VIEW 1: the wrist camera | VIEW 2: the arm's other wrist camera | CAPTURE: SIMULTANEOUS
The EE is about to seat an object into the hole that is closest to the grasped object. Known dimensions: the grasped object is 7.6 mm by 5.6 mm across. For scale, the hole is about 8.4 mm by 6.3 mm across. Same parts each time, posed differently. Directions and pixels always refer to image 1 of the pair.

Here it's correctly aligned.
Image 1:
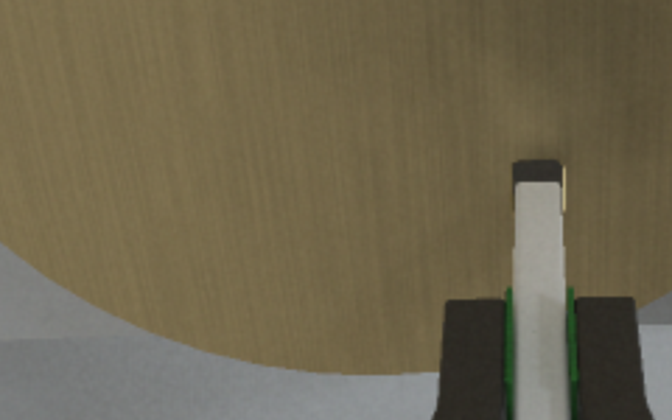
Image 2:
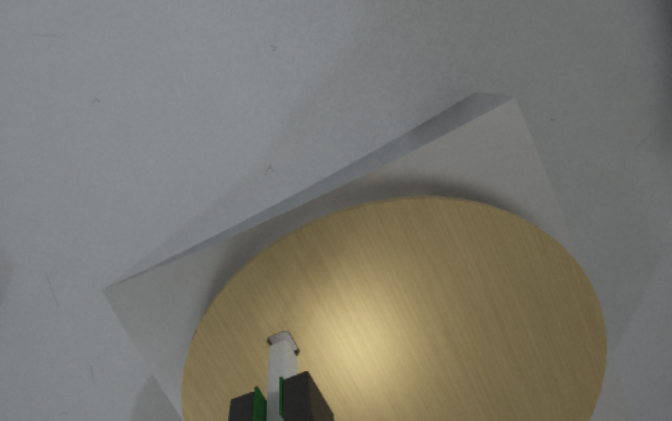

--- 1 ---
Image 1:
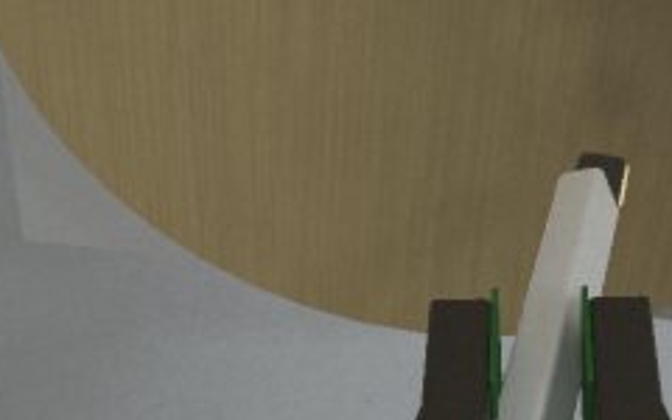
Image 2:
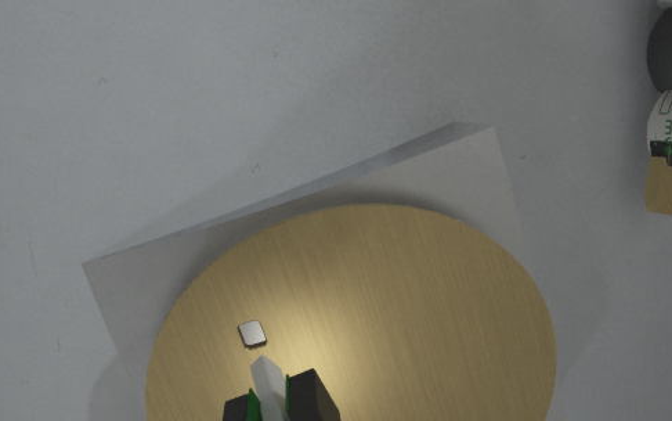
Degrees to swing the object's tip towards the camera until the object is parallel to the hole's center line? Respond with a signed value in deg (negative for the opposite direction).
-3
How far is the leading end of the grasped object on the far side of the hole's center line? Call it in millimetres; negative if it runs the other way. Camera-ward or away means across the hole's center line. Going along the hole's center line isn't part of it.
-6
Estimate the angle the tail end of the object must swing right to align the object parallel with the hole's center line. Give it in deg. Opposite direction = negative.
+6
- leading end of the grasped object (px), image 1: [589, 193]
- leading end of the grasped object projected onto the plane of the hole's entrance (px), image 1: [592, 144]
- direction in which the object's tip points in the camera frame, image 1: [0.17, -0.70, 0.70]
